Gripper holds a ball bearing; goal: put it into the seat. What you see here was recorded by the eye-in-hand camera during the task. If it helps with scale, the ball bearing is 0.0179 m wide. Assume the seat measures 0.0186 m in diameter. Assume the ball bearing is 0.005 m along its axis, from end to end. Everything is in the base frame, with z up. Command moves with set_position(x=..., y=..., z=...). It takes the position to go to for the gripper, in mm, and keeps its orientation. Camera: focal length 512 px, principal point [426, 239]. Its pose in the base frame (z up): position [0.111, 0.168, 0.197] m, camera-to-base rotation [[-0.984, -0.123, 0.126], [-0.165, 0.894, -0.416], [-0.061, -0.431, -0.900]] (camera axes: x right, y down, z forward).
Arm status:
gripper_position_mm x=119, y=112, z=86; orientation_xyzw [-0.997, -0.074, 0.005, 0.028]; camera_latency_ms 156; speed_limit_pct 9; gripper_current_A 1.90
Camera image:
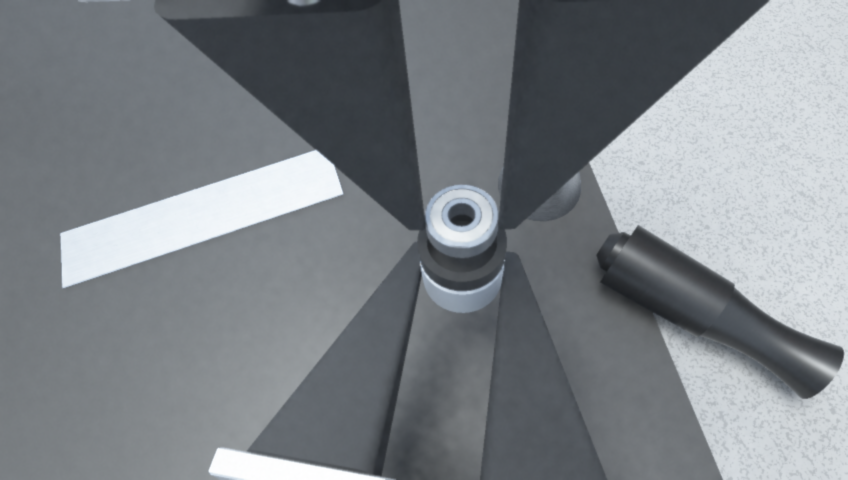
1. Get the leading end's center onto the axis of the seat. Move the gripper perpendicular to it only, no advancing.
set_position(x=119, y=112, z=86)
